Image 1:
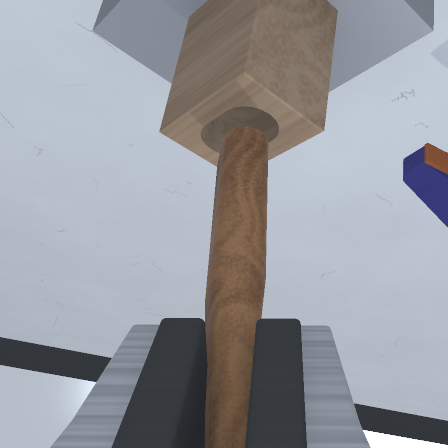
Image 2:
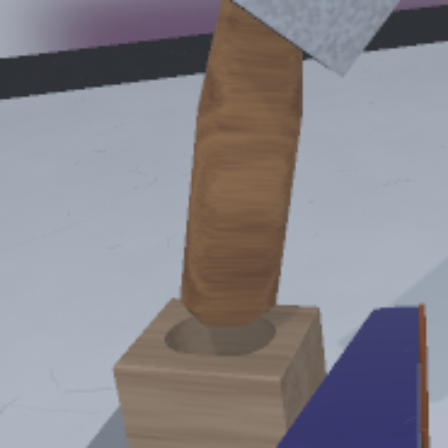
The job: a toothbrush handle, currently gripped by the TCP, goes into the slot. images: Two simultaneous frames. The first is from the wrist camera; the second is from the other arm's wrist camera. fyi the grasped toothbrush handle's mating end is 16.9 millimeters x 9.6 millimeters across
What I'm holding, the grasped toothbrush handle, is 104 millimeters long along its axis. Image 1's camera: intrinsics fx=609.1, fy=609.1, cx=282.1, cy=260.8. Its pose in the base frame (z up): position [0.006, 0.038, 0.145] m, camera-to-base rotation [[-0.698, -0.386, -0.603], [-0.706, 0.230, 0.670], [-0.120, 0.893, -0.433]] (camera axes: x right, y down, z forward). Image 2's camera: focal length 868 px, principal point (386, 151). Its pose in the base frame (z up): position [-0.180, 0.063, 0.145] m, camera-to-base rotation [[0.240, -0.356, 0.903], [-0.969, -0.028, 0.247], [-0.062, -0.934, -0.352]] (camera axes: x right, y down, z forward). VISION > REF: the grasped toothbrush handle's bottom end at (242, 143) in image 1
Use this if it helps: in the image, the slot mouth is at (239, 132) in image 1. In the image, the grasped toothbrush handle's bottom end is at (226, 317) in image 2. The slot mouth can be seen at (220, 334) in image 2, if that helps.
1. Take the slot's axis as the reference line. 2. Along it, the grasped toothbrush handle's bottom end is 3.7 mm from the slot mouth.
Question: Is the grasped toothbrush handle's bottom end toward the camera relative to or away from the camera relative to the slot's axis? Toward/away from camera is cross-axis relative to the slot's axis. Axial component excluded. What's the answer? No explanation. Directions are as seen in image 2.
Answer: toward

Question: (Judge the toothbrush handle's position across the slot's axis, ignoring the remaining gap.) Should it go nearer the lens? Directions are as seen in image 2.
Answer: No

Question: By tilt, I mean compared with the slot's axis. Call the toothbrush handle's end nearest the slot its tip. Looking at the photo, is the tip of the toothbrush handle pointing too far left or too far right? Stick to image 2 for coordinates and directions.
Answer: It's pointing too far left.

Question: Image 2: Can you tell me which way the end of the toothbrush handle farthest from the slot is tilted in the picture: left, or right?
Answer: Right

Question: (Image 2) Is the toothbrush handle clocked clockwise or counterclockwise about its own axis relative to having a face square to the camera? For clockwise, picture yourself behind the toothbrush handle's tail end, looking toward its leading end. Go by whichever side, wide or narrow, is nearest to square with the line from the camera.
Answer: counterclockwise

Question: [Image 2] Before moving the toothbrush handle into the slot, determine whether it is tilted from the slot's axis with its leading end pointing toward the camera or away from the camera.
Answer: away

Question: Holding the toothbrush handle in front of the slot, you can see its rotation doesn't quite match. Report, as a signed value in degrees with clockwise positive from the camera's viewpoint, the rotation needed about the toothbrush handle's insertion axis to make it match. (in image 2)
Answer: +30.1 degrees

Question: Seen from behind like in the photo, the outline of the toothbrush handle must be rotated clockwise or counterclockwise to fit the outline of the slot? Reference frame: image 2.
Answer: clockwise

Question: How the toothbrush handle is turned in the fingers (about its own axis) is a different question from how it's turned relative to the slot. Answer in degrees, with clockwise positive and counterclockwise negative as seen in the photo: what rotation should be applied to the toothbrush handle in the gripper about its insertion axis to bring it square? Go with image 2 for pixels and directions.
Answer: -14.0°

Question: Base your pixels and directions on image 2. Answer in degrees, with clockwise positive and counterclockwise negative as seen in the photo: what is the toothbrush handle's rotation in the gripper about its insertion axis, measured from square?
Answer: +14.0°

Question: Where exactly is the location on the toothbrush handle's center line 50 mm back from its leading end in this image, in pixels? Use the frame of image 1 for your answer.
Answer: (231, 345)

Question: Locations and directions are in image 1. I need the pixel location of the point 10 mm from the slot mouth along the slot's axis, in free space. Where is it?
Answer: (232, 169)

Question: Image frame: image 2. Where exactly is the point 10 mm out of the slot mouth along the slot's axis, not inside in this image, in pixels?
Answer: (213, 285)

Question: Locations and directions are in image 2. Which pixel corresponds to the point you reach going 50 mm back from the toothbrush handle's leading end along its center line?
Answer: (258, 45)

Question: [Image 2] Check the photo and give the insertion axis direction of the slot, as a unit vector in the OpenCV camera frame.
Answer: [0.06, 0.93, 0.35]

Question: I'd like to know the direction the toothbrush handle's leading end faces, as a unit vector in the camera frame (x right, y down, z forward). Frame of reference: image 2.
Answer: [-0.16, 0.92, 0.35]

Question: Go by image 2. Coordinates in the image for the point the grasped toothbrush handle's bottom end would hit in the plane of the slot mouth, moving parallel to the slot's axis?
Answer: (229, 335)

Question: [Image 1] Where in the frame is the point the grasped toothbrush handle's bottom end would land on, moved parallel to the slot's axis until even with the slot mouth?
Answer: (245, 130)

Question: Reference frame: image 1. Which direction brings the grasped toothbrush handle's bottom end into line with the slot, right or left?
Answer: left

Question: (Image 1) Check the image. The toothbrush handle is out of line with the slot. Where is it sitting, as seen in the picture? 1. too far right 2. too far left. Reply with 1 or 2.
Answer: 1
